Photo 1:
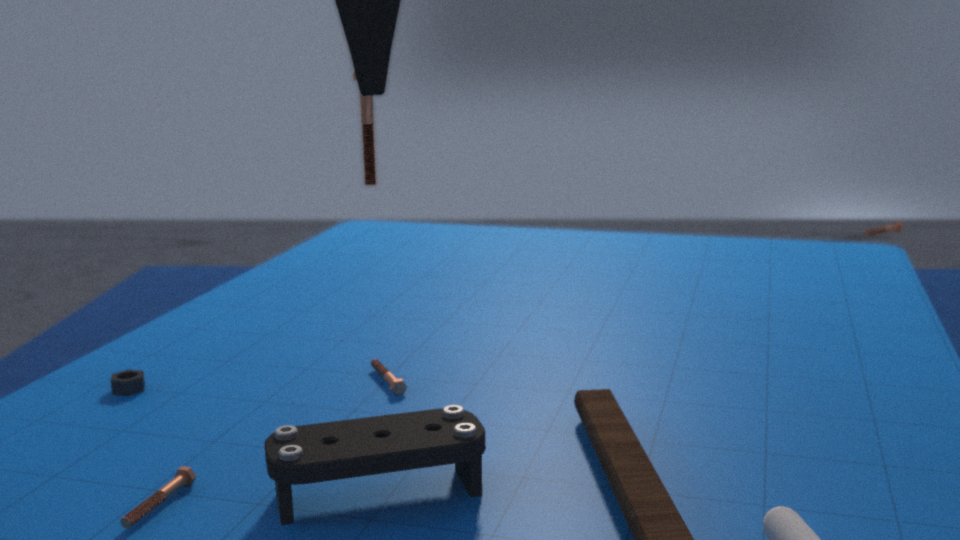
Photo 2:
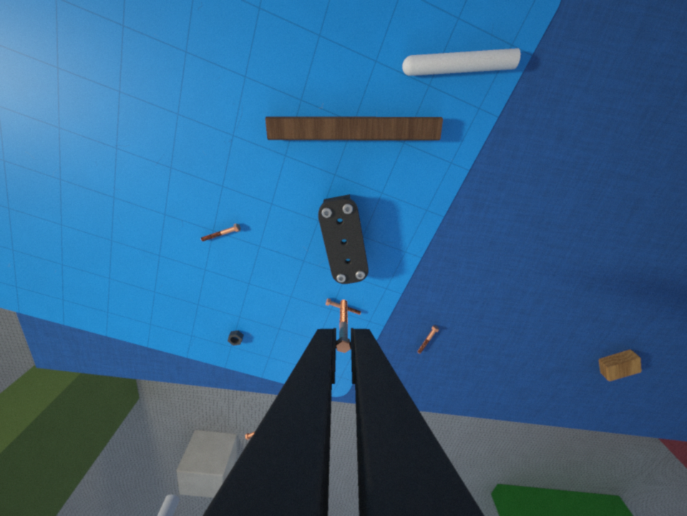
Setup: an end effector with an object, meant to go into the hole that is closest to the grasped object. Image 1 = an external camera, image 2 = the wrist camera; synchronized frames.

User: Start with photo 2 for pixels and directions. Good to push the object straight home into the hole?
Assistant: Yes. It's lined up and straight, so slide it straight in.
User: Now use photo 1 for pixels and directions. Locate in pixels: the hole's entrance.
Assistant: [382, 433]
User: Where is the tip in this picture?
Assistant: [370, 184]
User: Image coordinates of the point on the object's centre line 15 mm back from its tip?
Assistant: [367, 117]
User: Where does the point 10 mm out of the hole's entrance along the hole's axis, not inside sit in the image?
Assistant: [380, 395]
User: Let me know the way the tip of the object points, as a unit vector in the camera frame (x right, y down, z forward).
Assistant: [0.02, 0.96, 0.26]
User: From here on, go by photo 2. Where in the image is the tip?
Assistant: [343, 302]
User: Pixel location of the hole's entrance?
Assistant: [344, 242]
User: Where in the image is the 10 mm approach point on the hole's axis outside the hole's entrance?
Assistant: [344, 249]
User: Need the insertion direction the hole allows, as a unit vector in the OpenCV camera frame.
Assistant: [0.00, -0.44, 0.90]
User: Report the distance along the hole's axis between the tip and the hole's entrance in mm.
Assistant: 61.1 mm
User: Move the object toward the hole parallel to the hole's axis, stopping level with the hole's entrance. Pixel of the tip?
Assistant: [343, 242]
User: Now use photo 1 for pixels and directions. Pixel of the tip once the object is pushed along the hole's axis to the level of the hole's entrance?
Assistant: [382, 433]
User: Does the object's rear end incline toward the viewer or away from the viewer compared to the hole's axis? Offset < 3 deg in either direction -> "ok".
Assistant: ok
